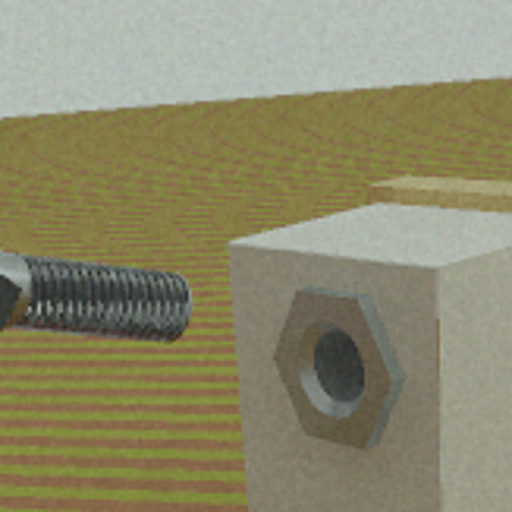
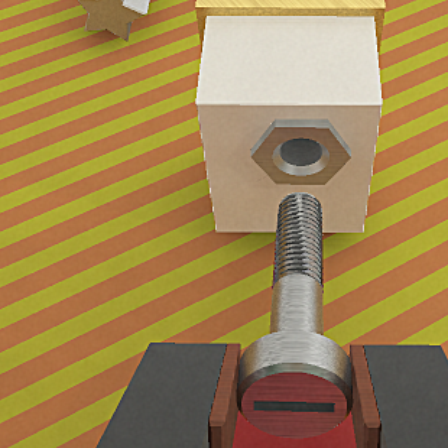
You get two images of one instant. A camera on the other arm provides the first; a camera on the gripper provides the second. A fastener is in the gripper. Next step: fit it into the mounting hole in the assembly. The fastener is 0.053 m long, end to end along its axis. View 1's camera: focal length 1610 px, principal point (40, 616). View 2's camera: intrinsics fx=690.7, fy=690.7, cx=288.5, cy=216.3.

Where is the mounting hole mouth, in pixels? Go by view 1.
(330, 369)

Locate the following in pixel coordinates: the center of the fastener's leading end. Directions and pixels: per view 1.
(172, 308)

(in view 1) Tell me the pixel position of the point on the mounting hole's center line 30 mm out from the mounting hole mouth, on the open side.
(175, 418)

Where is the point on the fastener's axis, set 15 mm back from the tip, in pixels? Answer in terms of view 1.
(85, 298)

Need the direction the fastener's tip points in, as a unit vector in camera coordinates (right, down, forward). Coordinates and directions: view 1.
[0.84, -0.02, 0.54]

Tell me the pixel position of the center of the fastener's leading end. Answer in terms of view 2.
(300, 209)

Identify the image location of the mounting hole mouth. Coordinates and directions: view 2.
(301, 157)

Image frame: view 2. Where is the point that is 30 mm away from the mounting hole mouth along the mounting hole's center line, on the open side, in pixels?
(300, 253)

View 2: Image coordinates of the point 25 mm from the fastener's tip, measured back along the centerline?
(297, 286)

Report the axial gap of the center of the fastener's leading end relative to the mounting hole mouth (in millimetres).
28 mm

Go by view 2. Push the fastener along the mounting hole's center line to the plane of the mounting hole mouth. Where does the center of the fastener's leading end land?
(300, 115)

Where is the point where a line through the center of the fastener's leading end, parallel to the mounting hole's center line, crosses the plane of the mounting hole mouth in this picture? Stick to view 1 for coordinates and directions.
(323, 266)

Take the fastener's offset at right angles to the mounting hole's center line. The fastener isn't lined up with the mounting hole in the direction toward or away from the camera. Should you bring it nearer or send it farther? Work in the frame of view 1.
Farther

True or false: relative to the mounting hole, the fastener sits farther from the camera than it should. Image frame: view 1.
False

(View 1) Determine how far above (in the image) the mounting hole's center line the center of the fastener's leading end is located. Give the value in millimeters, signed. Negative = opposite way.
15

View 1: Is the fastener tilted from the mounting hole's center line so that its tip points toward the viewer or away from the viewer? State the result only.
away

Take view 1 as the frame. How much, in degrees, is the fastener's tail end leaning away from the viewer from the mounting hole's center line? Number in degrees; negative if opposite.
-4

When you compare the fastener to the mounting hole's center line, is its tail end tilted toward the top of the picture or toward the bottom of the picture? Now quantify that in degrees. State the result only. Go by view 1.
up, 17 degrees

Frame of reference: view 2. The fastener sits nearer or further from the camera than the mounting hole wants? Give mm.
Nearer, 16 mm.
